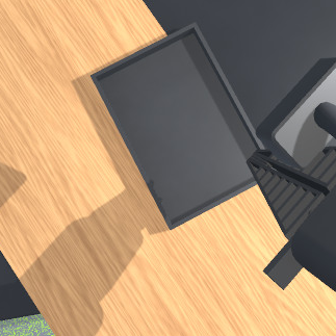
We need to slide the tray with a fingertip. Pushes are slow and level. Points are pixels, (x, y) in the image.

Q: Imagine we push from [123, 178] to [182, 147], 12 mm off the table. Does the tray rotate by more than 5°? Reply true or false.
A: true
